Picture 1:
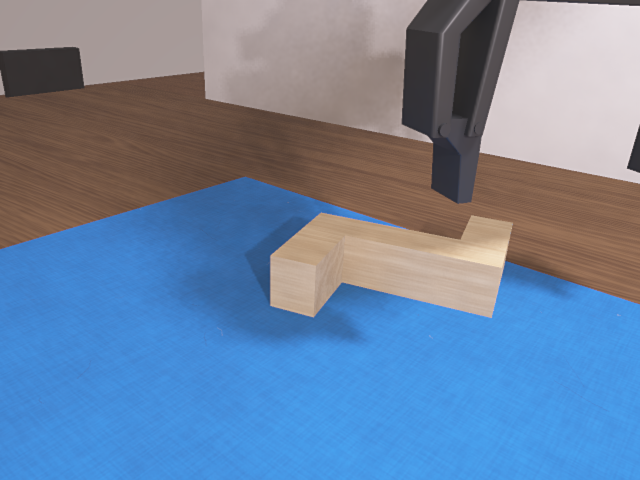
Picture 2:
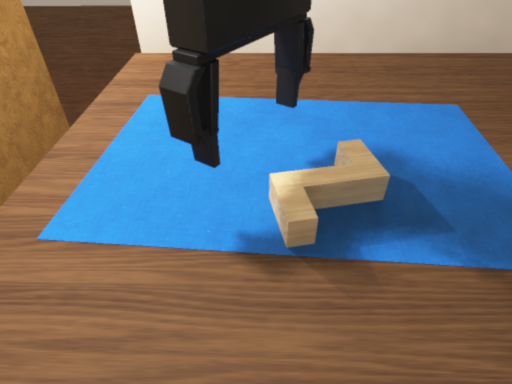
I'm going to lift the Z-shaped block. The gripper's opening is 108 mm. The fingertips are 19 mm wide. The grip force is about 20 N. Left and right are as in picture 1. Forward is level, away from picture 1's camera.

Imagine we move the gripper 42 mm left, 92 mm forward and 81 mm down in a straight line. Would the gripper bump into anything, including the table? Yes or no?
Yes
